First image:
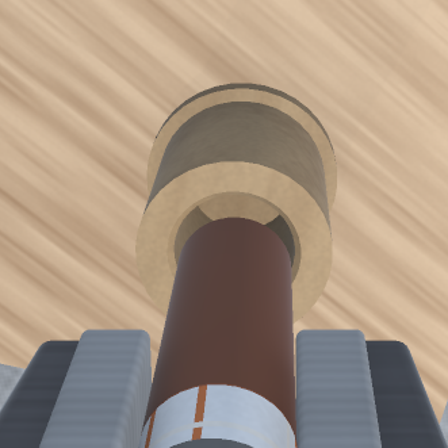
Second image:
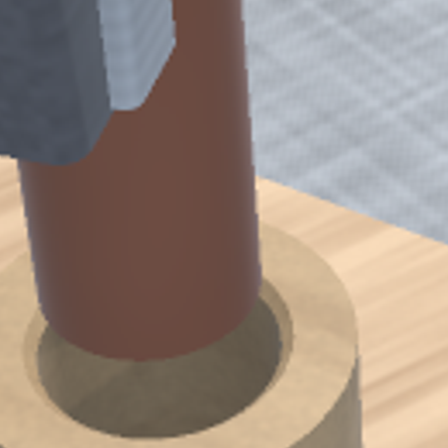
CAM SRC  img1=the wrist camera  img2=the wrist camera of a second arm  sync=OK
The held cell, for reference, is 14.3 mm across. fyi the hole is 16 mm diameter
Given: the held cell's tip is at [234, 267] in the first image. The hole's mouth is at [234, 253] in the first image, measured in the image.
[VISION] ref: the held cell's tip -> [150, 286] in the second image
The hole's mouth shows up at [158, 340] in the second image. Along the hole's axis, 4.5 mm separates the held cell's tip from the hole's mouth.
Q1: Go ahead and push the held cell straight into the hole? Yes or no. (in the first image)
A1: Yes. It's lined up and straight, so push it straight in.
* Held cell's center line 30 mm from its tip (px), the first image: [221, 417]
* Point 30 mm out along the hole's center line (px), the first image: [219, 391]
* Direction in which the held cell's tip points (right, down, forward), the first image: [-0.01, -0.26, 0.97]
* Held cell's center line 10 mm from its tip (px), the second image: [136, 166]
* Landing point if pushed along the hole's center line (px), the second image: [155, 336]
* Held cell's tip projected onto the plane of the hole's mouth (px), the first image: [236, 251]
